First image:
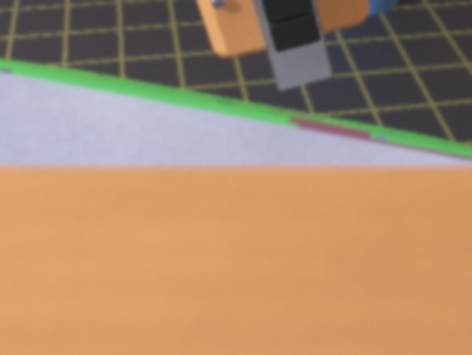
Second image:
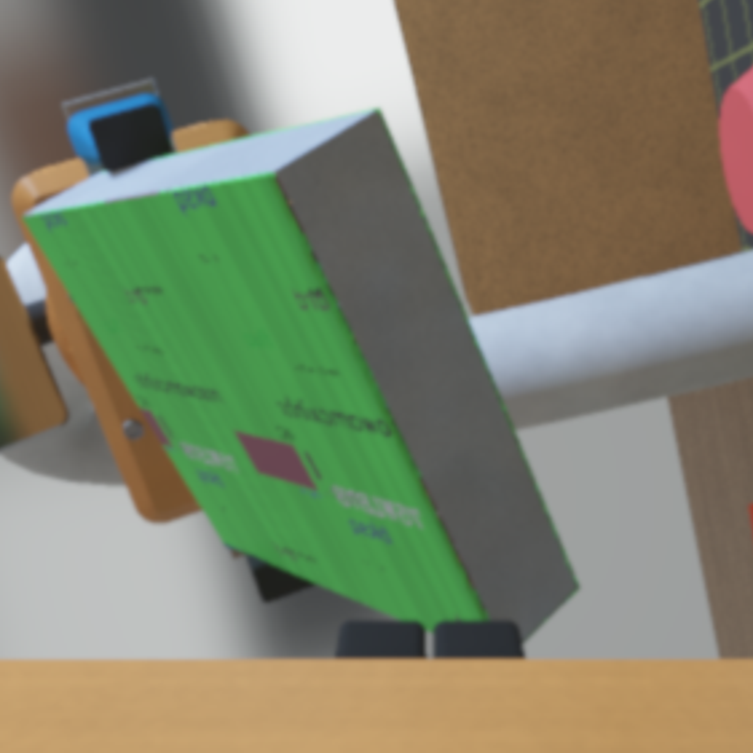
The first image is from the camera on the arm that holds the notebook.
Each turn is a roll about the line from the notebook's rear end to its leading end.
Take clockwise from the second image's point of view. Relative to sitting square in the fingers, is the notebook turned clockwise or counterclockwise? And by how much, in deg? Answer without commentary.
counterclockwise, 10.6°
